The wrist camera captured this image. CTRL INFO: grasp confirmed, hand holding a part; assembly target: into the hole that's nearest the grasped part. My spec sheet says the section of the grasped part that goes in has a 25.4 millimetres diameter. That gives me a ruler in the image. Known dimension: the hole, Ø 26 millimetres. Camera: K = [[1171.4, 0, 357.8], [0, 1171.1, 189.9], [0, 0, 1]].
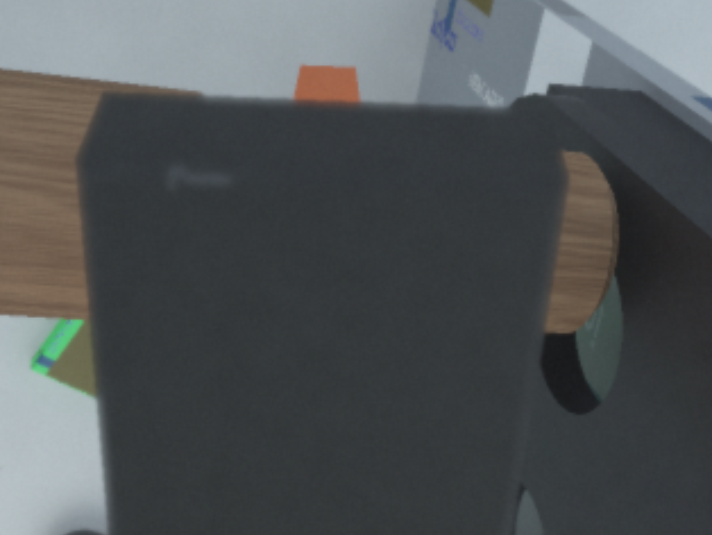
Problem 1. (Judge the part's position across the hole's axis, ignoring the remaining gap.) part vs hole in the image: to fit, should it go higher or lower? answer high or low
low

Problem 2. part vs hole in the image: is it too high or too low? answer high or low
high

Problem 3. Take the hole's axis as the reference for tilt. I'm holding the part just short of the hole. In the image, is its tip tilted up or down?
Down

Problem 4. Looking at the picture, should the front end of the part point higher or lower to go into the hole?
higher

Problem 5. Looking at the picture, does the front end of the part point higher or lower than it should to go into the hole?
lower

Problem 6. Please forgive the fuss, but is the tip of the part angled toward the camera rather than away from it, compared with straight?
Yes

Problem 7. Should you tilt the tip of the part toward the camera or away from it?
away

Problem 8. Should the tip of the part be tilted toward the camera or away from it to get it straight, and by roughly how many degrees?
Away from the camera, 2°

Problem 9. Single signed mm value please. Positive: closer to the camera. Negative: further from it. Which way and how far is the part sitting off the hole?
5.9

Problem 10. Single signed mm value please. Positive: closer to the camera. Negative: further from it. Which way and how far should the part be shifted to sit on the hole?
-5.9
